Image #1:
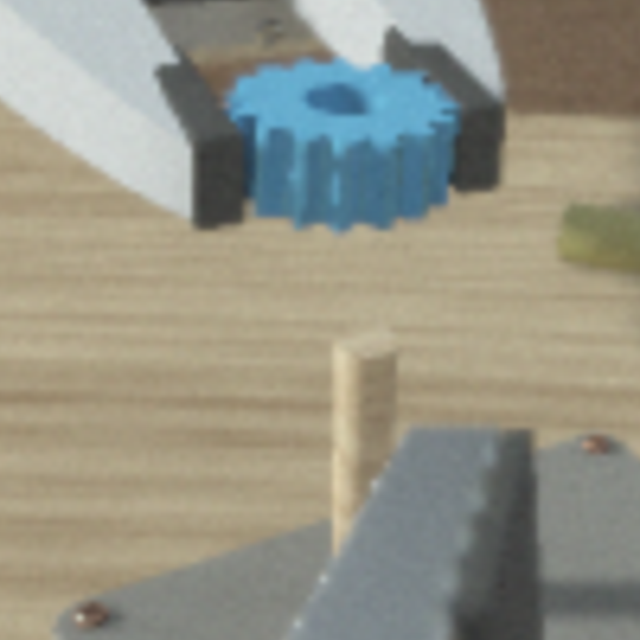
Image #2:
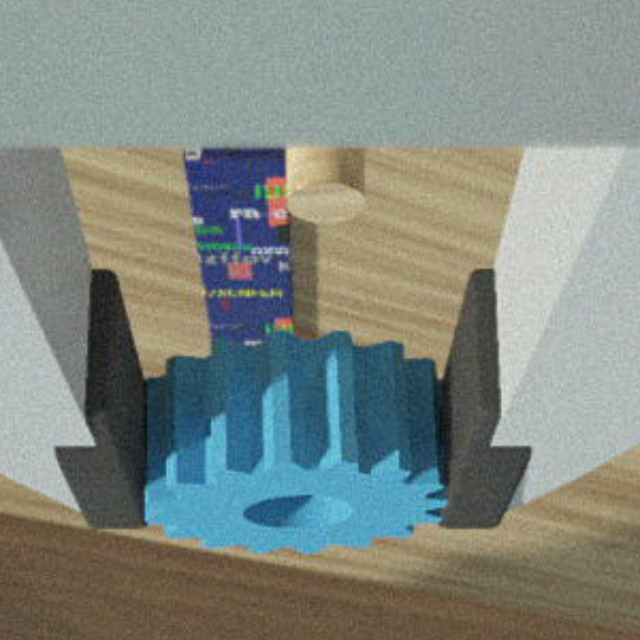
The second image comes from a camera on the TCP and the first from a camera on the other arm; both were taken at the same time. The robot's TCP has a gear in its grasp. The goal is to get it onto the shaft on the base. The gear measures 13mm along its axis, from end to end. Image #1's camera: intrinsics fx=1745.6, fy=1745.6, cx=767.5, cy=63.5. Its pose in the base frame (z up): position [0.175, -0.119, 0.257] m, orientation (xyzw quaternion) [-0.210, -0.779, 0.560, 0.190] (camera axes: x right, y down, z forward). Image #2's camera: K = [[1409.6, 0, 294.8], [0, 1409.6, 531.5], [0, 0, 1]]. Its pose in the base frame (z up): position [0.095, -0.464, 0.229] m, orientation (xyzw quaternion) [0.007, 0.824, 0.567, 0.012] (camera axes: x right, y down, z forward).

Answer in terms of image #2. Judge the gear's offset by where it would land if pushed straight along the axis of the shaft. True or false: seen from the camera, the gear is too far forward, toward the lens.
True
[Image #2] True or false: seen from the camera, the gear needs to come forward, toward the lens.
False
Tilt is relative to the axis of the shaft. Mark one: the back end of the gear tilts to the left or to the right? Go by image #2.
right
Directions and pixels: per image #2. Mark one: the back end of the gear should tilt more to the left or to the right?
left
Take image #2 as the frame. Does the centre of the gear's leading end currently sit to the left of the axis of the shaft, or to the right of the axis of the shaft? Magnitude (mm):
3.4 mm left
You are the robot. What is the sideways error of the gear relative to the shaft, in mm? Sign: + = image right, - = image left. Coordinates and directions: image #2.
-3.4 mm
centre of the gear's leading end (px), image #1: (339, 184)
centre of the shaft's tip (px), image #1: (368, 341)
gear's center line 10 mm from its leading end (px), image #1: (343, 117)
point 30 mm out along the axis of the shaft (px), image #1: (374, 148)
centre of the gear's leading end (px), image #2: (293, 392)
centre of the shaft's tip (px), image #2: (326, 203)
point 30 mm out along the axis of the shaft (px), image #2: (327, 467)
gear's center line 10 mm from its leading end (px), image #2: (297, 486)
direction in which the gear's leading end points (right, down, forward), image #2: [-0.03, -0.96, 0.28]
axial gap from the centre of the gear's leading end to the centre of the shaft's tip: 23.4 mm
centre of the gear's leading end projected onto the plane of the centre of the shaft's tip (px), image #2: (294, 185)
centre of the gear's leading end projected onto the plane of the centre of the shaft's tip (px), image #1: (335, 332)
